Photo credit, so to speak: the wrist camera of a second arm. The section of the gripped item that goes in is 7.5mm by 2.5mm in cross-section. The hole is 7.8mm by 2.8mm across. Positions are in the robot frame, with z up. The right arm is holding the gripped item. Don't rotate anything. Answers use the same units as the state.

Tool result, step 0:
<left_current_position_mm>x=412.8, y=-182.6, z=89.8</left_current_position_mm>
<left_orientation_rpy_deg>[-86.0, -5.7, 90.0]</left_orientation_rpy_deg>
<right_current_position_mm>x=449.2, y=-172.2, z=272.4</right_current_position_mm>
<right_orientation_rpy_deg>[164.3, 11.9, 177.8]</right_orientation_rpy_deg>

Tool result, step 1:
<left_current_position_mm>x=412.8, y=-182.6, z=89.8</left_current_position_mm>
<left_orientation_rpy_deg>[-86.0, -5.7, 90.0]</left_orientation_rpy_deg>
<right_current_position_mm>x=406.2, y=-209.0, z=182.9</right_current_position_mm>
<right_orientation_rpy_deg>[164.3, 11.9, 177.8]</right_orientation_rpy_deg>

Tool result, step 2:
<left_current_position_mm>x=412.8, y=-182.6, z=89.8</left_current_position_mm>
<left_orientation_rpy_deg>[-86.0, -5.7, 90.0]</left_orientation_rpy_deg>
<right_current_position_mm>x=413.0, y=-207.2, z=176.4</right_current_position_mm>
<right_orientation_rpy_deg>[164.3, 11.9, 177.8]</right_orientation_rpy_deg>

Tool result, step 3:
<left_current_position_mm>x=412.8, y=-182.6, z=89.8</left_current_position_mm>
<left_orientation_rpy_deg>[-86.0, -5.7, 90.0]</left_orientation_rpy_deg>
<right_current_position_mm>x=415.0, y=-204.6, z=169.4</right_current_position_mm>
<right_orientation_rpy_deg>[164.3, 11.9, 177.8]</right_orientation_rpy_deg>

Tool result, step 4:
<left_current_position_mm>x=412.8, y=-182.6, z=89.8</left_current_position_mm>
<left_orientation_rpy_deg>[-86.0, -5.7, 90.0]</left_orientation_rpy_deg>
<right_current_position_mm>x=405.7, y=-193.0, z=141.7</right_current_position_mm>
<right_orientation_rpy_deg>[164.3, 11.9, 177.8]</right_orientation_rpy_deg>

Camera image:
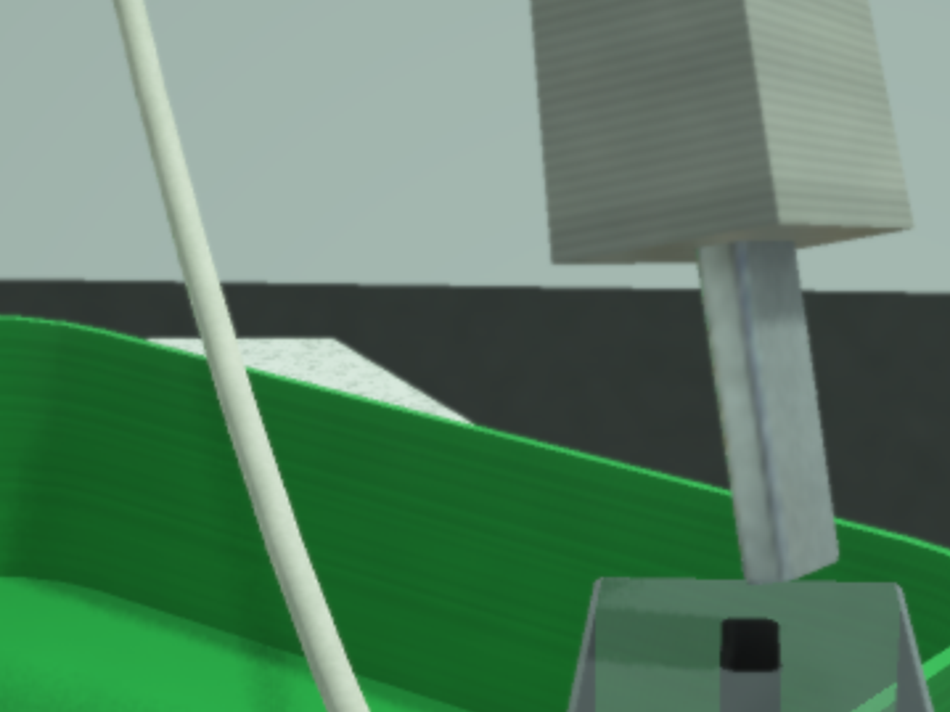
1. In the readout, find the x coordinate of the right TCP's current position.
405.7 mm
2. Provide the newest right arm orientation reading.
[164.3, 11.9, 177.8]
